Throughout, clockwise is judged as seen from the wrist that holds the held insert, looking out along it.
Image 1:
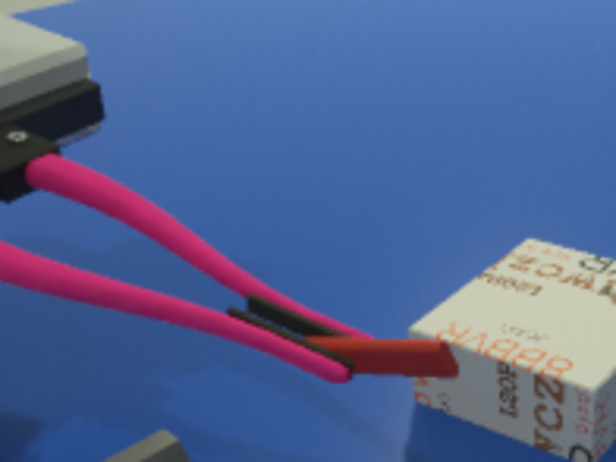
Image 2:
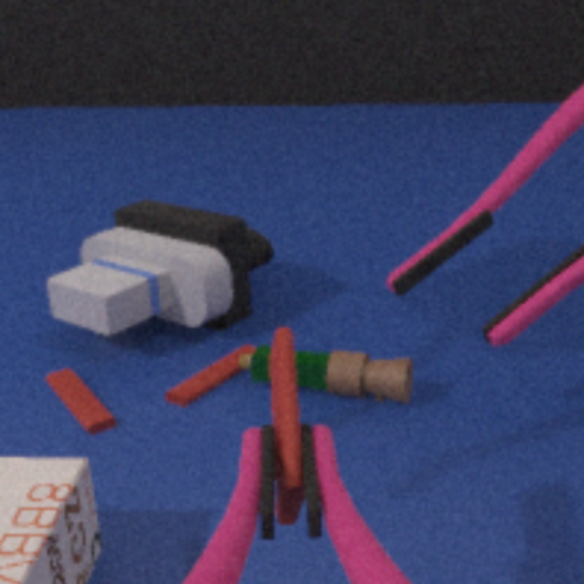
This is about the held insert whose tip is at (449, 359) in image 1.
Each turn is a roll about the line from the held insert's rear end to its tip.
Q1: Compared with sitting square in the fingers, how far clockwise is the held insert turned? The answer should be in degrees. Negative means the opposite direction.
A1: 13

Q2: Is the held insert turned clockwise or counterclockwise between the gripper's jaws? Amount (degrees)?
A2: 13 degrees clockwise
